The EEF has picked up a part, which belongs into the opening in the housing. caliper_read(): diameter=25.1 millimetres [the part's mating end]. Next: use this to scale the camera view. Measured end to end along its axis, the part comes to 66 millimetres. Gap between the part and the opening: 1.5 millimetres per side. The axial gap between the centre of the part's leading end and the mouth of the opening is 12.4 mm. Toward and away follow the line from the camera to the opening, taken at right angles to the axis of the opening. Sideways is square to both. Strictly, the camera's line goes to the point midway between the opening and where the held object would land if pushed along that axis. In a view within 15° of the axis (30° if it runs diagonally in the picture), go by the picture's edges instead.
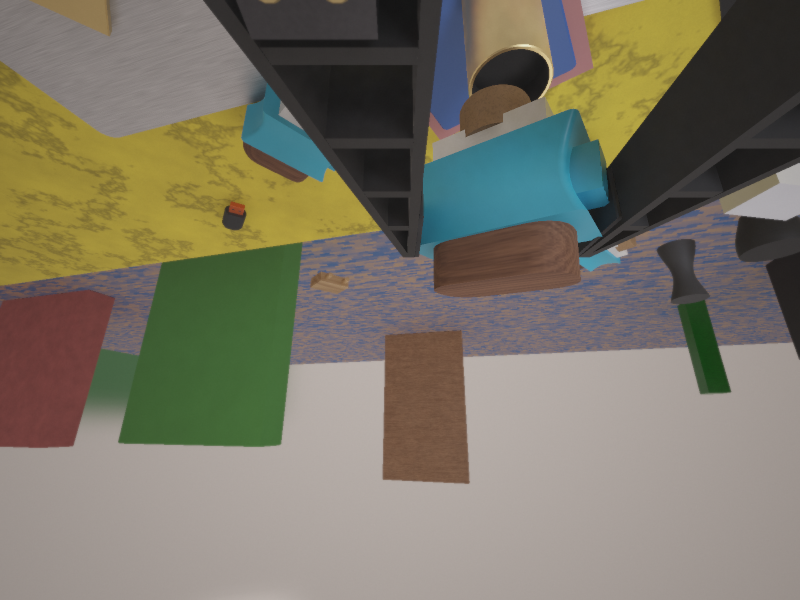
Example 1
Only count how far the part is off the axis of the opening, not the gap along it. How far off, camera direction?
3.2 mm too close to the camera.

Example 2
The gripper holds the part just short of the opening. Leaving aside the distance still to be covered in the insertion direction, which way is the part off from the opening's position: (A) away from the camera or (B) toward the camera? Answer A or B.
B

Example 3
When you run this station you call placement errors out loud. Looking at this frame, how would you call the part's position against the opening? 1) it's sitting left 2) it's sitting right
1

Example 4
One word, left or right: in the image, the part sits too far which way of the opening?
left

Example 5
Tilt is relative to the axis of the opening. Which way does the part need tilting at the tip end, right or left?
Left

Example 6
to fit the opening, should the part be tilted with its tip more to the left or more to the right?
left

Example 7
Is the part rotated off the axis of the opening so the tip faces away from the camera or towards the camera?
towards

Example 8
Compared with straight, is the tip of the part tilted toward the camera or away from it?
The tip is tilted 9° toward the camera.
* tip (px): (494, 109)
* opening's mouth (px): (509, 85)
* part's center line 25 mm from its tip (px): (497, 172)
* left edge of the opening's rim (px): (472, 96)
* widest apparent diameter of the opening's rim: 82 px
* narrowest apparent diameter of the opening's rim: 60 px
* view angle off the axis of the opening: 42°
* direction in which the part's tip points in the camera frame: [0.00, -0.99, 0.17]
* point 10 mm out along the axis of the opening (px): (512, 105)
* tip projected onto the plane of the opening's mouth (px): (491, 83)
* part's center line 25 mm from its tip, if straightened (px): (500, 165)
